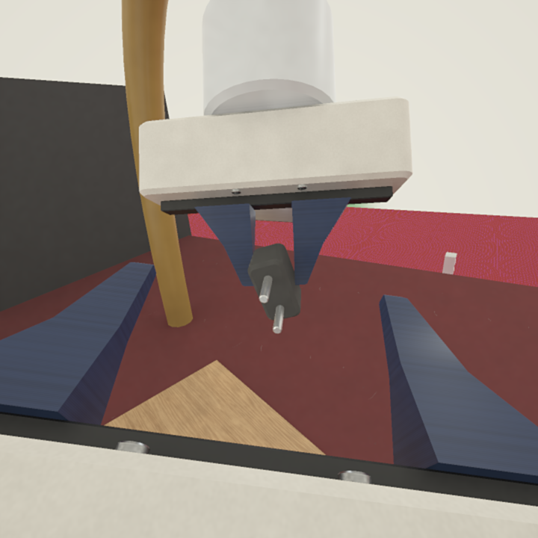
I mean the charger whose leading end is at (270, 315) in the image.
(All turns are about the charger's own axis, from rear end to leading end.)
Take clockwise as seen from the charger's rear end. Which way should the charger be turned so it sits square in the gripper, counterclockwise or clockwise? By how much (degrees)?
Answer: Counterclockwise, 14°
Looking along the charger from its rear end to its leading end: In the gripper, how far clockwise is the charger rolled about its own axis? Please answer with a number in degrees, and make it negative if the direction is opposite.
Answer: 14
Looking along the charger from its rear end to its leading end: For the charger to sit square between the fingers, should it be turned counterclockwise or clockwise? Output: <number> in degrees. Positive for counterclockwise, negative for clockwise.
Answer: 14
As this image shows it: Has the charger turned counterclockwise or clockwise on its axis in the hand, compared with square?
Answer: Counterclockwise
